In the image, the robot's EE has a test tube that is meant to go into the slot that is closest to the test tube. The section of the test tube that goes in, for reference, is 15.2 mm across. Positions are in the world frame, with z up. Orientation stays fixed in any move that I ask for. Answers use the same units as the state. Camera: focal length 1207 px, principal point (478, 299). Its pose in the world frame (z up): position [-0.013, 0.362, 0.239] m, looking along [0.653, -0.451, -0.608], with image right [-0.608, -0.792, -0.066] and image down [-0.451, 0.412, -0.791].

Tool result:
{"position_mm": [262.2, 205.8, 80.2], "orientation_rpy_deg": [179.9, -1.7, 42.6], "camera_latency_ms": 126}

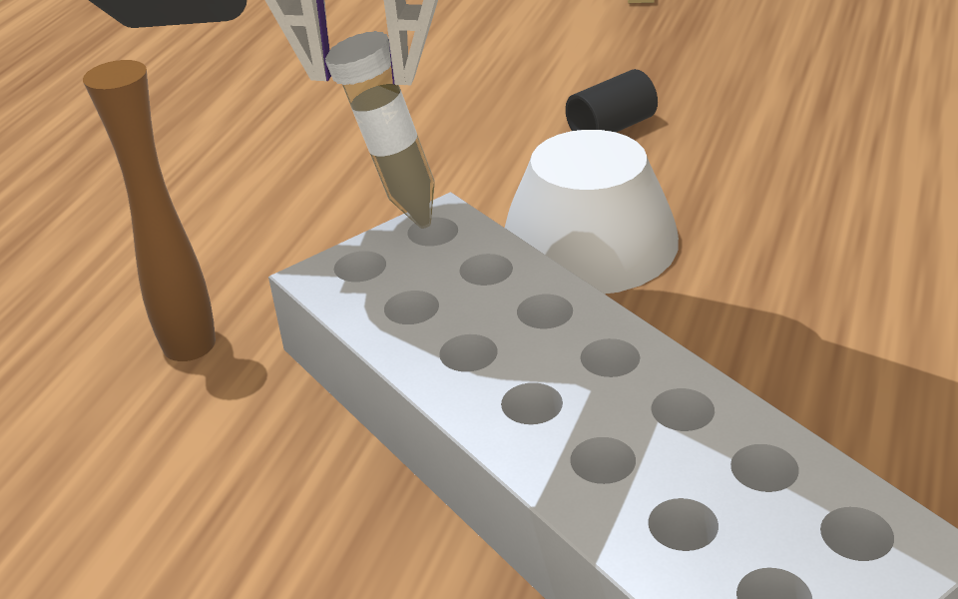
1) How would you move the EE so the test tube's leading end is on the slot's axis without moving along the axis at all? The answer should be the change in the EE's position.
[-3.8, -0.1, 0.0]
